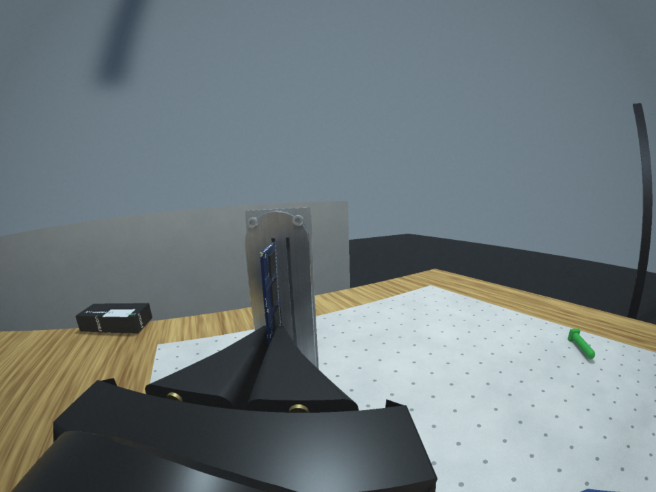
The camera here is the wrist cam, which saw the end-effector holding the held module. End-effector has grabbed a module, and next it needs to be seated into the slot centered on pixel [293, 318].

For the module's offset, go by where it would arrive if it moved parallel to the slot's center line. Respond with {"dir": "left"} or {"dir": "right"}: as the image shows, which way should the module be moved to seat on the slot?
{"dir": "right"}
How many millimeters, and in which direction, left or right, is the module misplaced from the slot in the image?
6.8 mm, left
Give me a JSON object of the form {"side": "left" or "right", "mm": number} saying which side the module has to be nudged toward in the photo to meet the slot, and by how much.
{"side": "right", "mm": 6.8}
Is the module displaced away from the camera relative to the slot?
Yes
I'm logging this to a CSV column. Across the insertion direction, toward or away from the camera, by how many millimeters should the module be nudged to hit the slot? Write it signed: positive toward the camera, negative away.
4.1
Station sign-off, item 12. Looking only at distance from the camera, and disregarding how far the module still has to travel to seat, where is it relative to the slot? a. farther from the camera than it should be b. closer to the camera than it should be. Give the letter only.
a
